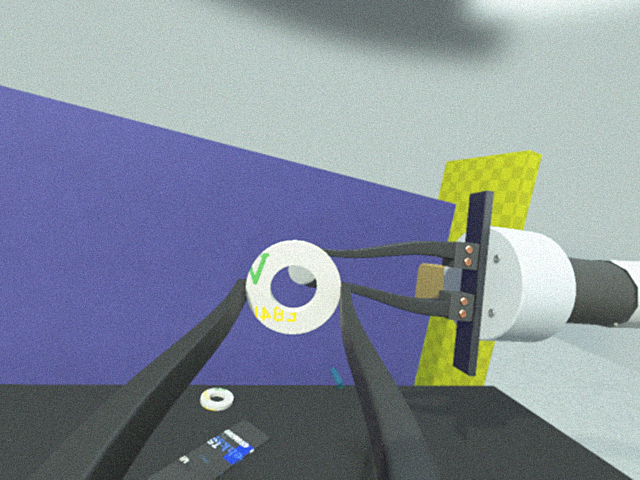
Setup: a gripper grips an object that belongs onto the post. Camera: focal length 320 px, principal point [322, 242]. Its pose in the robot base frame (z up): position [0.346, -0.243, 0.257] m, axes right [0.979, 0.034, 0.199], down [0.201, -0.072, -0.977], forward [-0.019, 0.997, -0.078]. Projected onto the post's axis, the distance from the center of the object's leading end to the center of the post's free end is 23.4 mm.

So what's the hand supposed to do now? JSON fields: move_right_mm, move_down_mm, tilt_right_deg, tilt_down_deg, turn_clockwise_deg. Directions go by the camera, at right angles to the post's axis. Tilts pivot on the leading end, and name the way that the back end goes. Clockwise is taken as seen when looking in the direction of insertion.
{"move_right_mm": 2.1, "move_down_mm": -5.3, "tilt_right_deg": -6, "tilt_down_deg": -8, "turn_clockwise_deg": 0}
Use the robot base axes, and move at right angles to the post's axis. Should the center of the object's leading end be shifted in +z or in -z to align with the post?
+z
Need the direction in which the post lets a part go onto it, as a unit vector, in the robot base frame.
[0.00, 1.00, -0.09]
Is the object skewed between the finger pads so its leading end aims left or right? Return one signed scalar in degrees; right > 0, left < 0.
-6.7
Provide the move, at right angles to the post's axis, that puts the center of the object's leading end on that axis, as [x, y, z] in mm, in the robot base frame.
[1.0, 0.5, 5.6]
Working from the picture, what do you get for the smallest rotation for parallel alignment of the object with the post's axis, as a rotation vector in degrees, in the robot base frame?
[-7, -1, -8]
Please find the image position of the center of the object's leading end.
[294, 285]
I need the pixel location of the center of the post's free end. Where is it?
[302, 269]
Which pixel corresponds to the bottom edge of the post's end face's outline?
[302, 284]
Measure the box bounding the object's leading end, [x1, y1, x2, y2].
[248, 240, 338, 329]
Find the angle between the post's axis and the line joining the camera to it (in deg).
6.0°
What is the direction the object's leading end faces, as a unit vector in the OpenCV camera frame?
[-0.09, -0.12, 0.99]
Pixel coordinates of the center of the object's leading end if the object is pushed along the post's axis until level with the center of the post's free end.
[298, 280]
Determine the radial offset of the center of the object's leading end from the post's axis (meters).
0.0057 m
